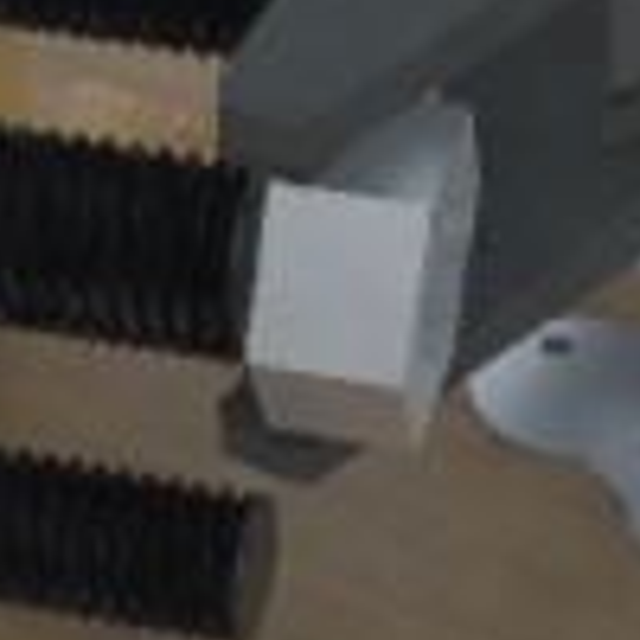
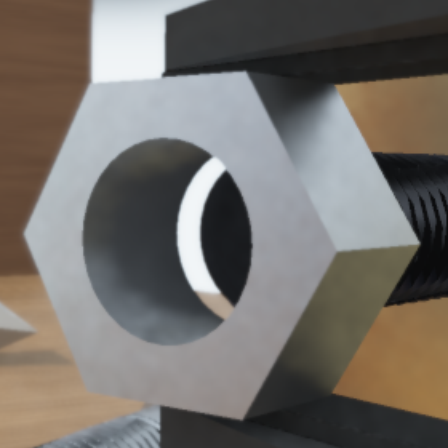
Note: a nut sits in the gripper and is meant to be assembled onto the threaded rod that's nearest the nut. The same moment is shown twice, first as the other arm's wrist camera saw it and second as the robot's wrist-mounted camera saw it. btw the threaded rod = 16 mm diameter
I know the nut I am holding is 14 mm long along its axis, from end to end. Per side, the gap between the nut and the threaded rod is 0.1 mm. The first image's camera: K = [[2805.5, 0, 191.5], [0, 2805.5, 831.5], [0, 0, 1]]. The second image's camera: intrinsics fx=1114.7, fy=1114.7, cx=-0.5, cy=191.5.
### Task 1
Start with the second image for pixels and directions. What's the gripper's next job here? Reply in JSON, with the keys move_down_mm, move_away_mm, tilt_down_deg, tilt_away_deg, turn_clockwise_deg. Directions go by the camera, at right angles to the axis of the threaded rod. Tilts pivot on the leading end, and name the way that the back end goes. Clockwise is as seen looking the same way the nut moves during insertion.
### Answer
{"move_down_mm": 0.0, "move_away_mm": 0.1, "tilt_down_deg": 0, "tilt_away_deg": 0, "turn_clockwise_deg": 0}
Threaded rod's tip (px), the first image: [261, 253]
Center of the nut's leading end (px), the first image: [289, 257]
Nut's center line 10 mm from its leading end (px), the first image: [401, 275]
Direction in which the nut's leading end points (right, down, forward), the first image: [-0.96, -0.20, 0.19]
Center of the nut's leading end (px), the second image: [255, 236]
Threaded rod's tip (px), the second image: [269, 235]
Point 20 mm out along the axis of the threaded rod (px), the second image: [129, 242]
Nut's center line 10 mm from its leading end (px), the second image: [188, 239]
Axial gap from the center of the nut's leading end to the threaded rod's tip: 2 mm
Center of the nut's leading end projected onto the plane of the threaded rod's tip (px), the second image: [269, 235]
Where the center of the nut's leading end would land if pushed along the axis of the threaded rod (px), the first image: [262, 252]
